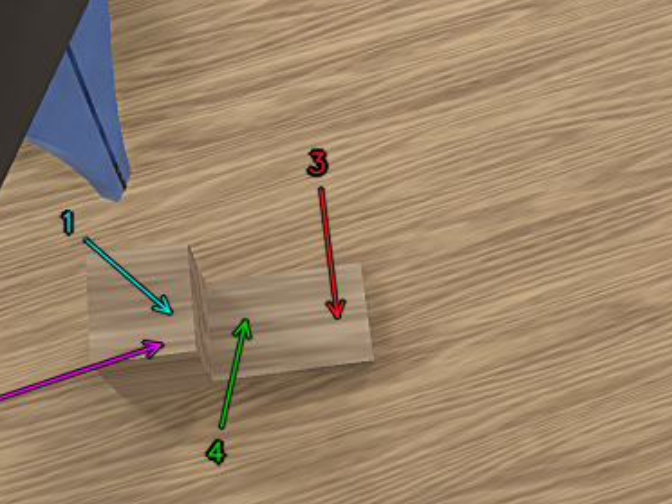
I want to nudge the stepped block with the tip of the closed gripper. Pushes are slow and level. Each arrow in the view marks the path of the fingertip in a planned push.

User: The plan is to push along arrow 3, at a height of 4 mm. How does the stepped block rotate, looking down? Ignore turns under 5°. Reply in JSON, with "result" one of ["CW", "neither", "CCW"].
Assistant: {"result": "CW"}
